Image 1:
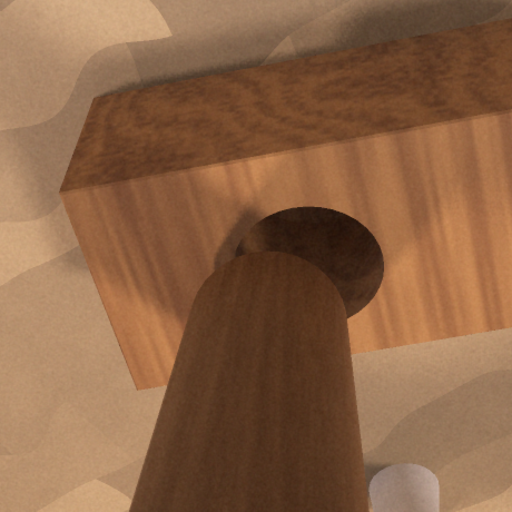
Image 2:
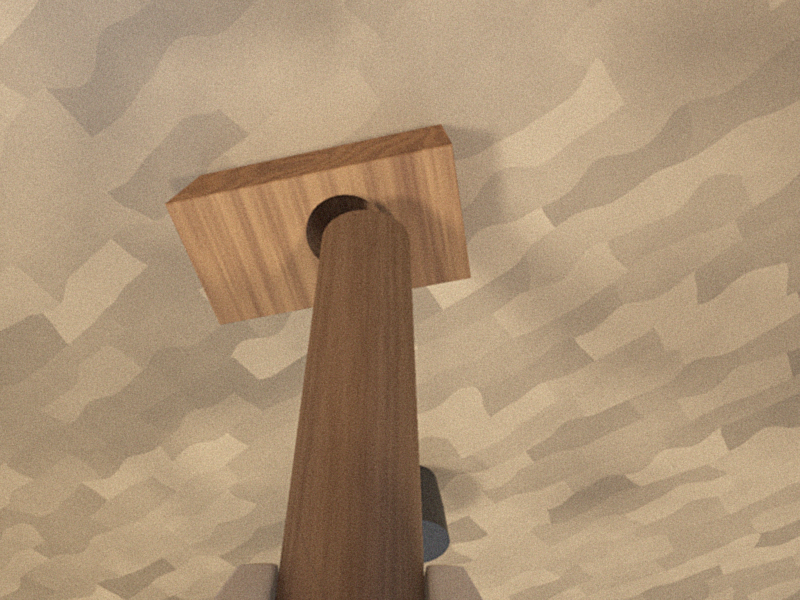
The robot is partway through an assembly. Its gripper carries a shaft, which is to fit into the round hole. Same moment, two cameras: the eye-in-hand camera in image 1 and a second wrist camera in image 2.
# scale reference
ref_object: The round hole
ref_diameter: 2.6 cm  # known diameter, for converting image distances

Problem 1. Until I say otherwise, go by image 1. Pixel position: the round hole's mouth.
(308, 269)
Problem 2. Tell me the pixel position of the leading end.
(268, 323)
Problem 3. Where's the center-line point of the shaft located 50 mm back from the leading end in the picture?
(254, 476)
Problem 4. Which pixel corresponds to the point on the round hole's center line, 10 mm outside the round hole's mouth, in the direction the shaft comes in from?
(308, 306)
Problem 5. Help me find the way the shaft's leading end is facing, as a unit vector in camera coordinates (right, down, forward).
[-0.03, -0.16, 0.99]
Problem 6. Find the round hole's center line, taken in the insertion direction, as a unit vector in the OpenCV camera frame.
[-0.02, -0.49, 0.87]
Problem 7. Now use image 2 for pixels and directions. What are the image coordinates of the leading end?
(366, 239)
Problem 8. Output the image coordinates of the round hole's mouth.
(347, 234)
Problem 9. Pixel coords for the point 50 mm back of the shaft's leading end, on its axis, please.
(360, 388)
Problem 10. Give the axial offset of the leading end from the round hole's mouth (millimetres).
10.8 mm
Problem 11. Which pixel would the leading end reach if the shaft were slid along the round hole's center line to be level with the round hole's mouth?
(367, 226)
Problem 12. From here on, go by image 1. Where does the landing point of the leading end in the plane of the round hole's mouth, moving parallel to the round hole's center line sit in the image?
(270, 281)
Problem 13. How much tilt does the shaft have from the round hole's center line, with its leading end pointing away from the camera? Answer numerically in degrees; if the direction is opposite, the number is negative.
20.0
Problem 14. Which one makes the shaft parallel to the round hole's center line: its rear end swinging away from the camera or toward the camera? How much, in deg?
away, 20.0°
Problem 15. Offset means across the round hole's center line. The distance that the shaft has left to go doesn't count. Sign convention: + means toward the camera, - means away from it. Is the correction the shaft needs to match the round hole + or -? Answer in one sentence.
The correction is +.
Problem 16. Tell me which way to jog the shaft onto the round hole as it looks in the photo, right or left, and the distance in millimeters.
Right, 6.5 millimeters
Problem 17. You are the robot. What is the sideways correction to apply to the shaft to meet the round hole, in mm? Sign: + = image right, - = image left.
+6.5 mm
